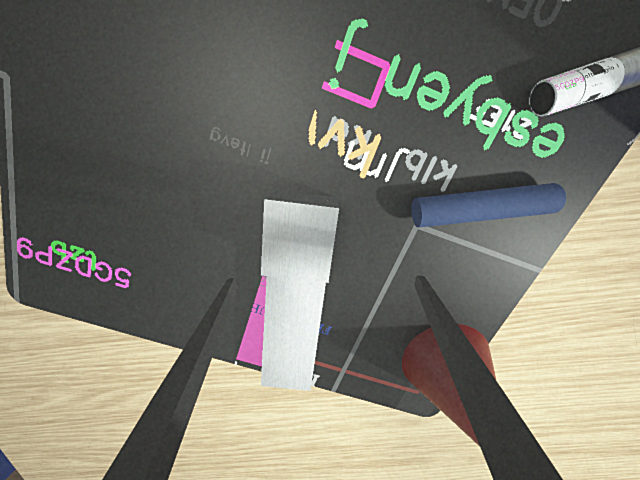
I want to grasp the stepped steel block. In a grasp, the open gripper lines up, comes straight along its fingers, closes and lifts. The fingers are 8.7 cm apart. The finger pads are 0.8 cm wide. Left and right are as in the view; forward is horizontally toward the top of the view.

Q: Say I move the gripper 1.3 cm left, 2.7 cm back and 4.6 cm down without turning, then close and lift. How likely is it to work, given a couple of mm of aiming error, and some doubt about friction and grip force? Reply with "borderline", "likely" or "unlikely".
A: likely

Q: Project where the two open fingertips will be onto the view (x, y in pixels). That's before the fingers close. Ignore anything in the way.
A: [243, 285] and [368, 283]

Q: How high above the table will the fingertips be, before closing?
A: 1.0 cm

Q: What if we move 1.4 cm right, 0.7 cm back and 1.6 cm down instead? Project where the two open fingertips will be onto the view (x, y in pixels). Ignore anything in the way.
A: [272, 280] and [430, 277]

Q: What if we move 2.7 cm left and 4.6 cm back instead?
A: [196, 357] and [355, 356]

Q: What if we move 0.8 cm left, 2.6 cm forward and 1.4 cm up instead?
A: [198, 242] and [416, 238]
